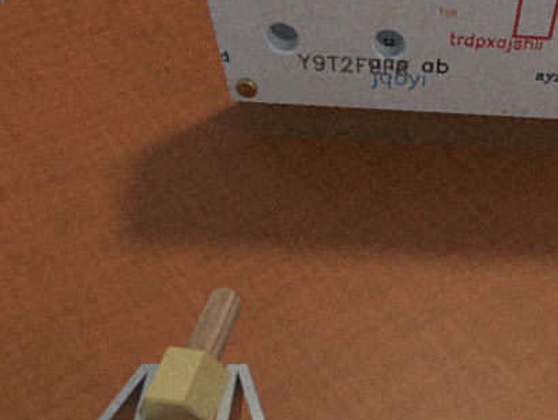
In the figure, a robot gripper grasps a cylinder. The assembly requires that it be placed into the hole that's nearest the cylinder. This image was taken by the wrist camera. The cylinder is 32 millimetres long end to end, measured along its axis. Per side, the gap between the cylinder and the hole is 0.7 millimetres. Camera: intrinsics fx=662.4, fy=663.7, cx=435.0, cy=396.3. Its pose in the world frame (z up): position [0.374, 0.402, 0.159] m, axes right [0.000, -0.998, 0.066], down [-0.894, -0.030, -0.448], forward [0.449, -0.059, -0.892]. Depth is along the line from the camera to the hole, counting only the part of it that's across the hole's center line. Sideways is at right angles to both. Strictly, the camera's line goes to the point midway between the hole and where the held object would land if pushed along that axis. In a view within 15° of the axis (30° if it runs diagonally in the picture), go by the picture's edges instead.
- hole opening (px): [282, 39]
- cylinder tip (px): [229, 292]
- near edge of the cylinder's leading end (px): [230, 288]
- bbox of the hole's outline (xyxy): [267, 24, 297, 52]
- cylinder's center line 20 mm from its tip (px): [196, 369]
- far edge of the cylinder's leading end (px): [229, 296]
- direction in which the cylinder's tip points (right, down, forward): [0.15, -0.82, 0.55]
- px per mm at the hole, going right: 4.0
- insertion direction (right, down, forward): [0.00, -0.89, 0.45]
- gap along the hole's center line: 81.0 mm
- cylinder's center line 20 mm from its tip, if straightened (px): [215, 377]
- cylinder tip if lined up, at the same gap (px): [242, 292]
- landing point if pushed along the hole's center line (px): [272, 38]
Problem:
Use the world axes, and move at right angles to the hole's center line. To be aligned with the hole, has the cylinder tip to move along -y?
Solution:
yes
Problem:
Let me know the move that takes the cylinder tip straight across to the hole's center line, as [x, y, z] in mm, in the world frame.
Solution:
[0.0, -2.6, 0.0]
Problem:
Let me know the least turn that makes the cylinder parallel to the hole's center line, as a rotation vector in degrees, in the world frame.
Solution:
[0, -7, 9]
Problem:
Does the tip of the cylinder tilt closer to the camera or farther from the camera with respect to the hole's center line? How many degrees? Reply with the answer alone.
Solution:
4° farther
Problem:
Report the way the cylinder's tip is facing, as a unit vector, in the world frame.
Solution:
[0.98, -0.16, -0.12]
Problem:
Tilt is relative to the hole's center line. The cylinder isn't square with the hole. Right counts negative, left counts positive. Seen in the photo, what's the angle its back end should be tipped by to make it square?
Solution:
-11°
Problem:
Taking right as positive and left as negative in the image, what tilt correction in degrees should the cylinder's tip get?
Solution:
-11°
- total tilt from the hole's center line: 11°
